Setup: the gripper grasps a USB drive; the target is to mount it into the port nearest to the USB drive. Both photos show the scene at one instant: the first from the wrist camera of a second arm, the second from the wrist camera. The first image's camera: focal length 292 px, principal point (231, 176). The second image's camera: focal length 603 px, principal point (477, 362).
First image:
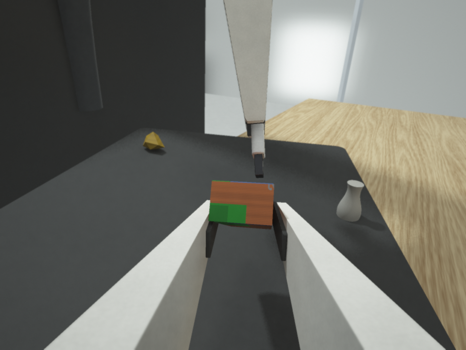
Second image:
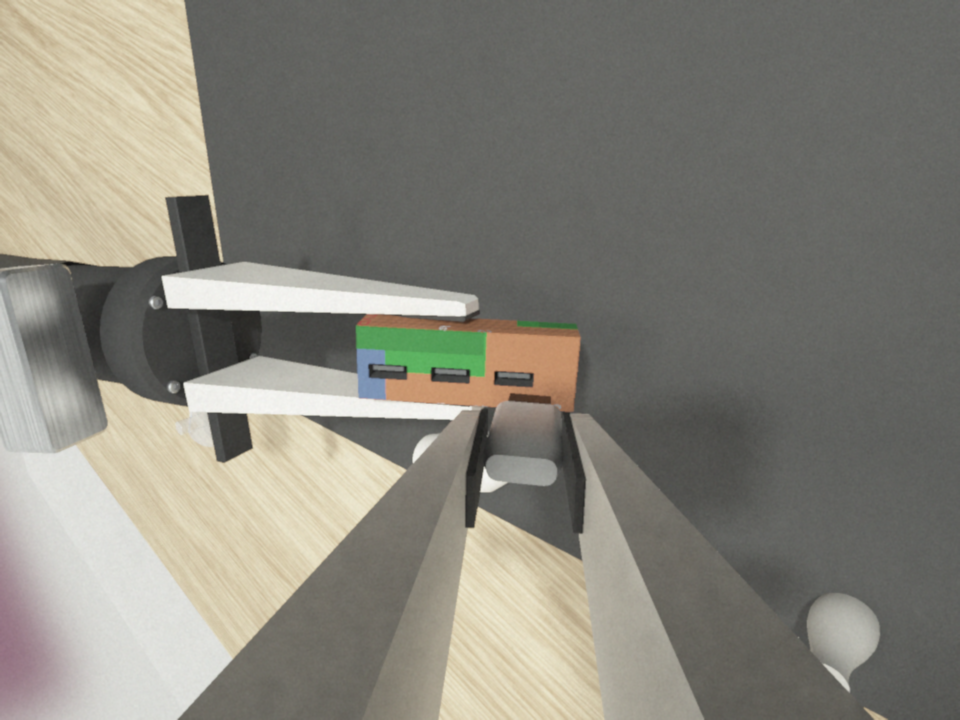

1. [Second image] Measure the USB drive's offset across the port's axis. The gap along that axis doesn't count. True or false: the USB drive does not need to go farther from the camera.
True

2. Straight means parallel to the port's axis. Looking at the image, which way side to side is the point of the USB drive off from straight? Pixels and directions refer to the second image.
Right

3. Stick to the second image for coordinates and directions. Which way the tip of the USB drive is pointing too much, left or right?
It points too much to the right.

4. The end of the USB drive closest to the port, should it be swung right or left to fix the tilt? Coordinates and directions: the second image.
It should be swung left.

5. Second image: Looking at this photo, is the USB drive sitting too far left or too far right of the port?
It's sitting too far right.

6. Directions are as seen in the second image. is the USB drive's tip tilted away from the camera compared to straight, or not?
yes

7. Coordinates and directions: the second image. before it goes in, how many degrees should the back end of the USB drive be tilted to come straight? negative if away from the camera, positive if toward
-5.5°

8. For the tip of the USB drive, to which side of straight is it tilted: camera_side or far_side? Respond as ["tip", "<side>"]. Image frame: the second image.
["tip", "far_side"]
